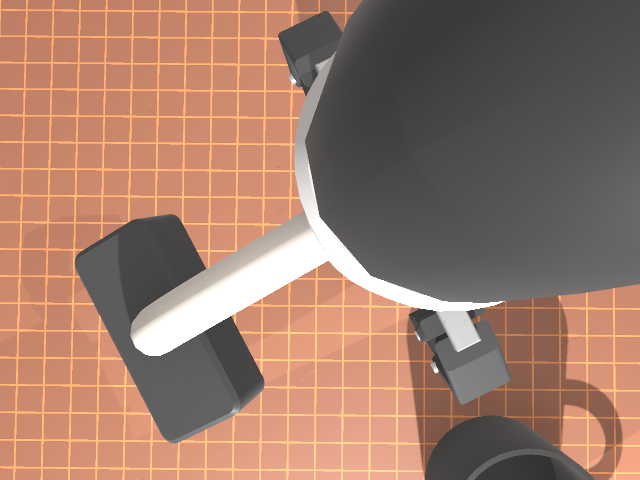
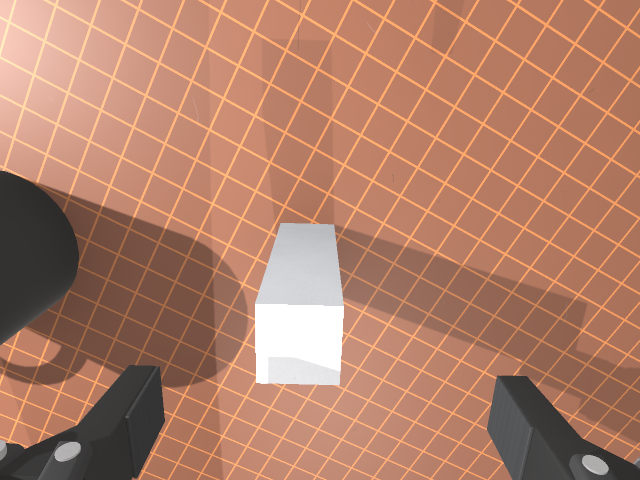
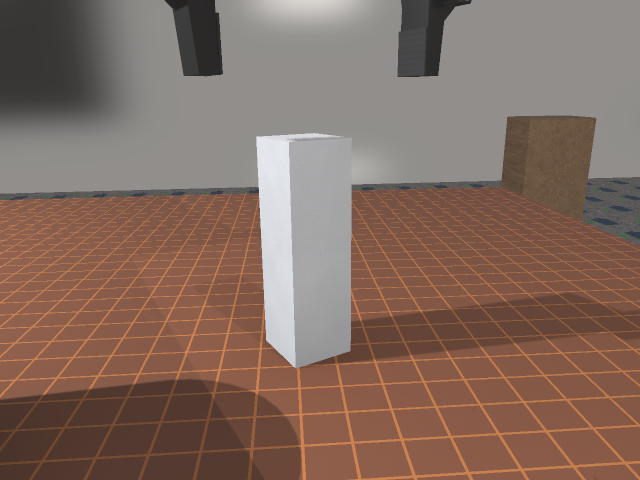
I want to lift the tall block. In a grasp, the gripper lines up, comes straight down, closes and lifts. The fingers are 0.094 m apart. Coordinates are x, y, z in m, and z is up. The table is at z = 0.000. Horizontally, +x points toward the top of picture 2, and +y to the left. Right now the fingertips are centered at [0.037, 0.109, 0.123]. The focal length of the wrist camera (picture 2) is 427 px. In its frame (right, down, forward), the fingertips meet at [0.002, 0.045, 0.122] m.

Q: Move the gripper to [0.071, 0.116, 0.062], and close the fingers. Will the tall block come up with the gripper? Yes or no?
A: No

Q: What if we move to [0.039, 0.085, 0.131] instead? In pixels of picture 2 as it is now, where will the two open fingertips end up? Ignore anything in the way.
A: [241, 407] and [591, 417]
